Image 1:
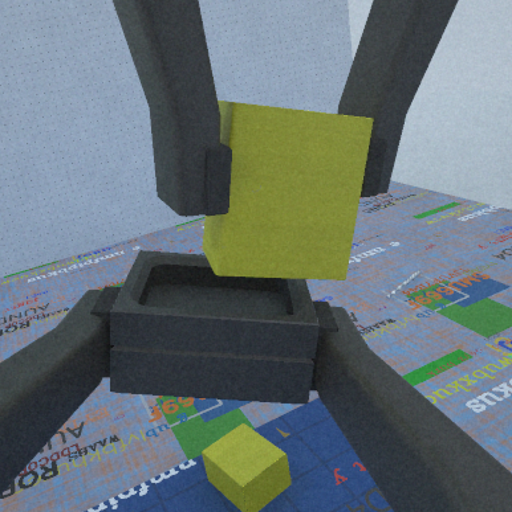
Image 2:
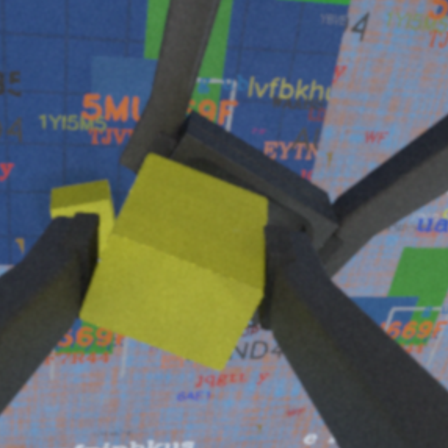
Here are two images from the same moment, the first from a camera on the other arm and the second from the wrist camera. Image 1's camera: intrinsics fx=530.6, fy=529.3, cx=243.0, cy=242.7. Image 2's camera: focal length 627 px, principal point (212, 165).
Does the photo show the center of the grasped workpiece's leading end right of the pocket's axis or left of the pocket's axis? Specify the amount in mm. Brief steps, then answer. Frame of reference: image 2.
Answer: Leading end at (193, 212), pocket at (224, 235)
Gap along the axis ≈ 8.9 mm
Pushed straight in, it lands at (195, 198)
Its miss has a component of 31.9 px left
Scale that way ≈ 3.61 px/mm
Offset = 31.9 / 3.61 = 8.8 mm
Answer: left, 8.8 mm

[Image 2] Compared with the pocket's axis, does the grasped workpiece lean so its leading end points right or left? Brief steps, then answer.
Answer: Leading end at (193, 212)
30 mm back along its center line: (175, 280)
If it were straight, that would be at (184, 274)
The difference has a component of 9.3 px left
At about 4.62 px/mm, that's 9.3 / 4.62 = 2.0 mm
Its back end leans asin(2.0 / 30) = 4° that way, so its leading end points right
Answer: right

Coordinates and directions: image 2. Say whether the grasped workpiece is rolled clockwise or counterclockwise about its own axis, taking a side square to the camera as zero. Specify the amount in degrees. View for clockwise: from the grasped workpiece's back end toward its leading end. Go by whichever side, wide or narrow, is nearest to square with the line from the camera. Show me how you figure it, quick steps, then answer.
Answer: Across its leading end, its midline runs from (134, 189) to (251, 235)
Square to the camera, that would run from (132, 196) to (254, 228)
So it's rolled about 8° clockwise
Answer: clockwise, 8°

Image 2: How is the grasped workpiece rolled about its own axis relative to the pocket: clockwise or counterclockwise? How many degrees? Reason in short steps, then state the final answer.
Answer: Across its leading end, its midline runs from (134, 189) to (251, 235)
Matched to the pocket, that would run from (139, 180) to (245, 244)
So it's rolled about 11° counterclockwise
Answer: counterclockwise, 11°

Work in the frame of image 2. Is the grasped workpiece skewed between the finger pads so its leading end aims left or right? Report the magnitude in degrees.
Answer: right, 6°

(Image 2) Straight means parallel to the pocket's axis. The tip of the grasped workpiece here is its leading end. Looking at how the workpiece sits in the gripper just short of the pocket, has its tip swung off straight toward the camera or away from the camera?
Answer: Its tip has swung 3° toward the camera.

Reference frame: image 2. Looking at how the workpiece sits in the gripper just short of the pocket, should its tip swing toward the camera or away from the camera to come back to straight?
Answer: Its tip should swing 3° away from the camera.

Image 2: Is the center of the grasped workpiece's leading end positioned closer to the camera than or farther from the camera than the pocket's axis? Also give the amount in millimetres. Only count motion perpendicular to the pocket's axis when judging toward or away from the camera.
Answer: closer, 11.0 mm

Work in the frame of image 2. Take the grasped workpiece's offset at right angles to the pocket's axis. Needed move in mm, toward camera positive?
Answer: -11.0 mm

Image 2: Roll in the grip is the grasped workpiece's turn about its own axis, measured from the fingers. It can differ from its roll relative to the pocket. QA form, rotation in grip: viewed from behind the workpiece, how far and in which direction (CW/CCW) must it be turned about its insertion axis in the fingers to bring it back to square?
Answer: 16° CCW

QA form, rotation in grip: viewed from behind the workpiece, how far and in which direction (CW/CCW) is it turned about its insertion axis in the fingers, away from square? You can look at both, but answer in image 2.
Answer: 16° CW

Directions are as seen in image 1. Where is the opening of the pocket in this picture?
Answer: (218, 282)

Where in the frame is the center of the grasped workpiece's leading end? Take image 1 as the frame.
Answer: (270, 263)

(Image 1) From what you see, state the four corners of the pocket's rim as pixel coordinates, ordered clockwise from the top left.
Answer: (153, 256), (286, 266), (296, 313), (135, 302)

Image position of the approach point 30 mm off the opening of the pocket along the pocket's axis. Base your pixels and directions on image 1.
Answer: (226, 174)

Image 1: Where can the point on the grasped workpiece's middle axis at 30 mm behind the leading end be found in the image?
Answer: (286, 146)

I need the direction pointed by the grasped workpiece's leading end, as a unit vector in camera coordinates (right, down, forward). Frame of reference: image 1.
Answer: [-0.11, 0.96, 0.26]

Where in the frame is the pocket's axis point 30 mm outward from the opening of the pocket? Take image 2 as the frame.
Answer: (222, 296)

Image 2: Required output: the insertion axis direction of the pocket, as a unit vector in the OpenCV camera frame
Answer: [0.03, -0.37, 0.93]

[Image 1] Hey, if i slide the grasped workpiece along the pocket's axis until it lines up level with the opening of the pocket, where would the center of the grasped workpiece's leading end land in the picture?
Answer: (267, 294)

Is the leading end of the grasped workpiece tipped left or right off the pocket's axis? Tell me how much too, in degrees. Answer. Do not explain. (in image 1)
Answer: left, 1°

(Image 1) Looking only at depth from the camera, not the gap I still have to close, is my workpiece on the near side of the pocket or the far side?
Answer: It's on the near side.

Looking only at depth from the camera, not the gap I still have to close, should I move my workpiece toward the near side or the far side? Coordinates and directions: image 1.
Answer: Toward the far side.
